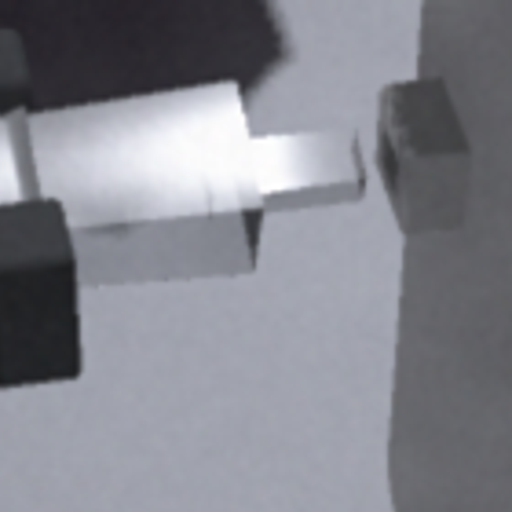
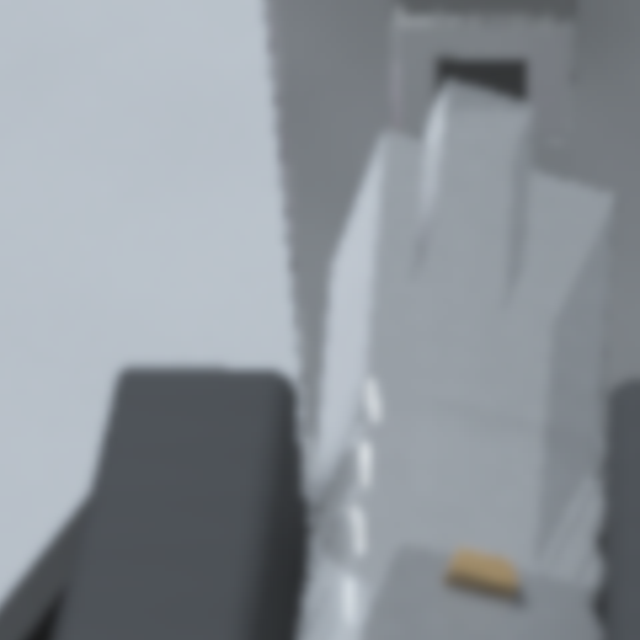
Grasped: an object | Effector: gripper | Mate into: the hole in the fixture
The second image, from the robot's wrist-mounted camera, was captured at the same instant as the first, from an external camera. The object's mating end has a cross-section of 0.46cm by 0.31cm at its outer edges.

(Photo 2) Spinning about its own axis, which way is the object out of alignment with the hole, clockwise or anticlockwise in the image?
It's out clockwise.
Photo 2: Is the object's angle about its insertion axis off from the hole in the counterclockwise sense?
No.
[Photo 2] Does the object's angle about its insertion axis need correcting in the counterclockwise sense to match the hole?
Yes.
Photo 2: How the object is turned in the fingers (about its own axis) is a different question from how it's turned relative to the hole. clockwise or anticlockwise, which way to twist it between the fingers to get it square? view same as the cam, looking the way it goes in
anticlockwise
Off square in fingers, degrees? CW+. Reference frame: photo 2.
+18°
